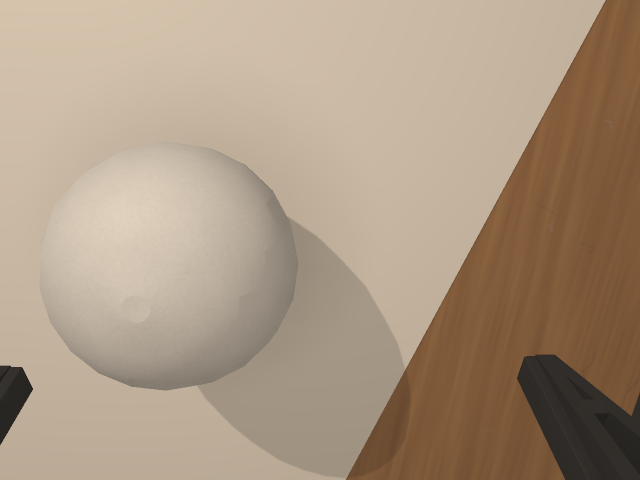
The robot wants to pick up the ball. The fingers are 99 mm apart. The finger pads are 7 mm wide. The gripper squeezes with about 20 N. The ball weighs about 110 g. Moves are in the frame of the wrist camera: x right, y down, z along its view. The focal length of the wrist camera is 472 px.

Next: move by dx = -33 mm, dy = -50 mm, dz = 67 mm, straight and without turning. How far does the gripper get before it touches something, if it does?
About 31 mm

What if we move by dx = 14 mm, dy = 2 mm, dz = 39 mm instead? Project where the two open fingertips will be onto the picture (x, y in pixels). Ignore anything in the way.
(162, 345) and (510, 338)

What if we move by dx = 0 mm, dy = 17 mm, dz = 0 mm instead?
(29, 460) and (519, 447)

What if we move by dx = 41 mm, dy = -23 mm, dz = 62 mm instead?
(269, 251) and (564, 247)

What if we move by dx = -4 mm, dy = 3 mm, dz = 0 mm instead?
(7, 393) and (498, 382)

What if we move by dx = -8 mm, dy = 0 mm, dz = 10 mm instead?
(22, 364) and (467, 354)

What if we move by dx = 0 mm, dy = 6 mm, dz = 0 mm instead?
(29, 406) and (519, 395)
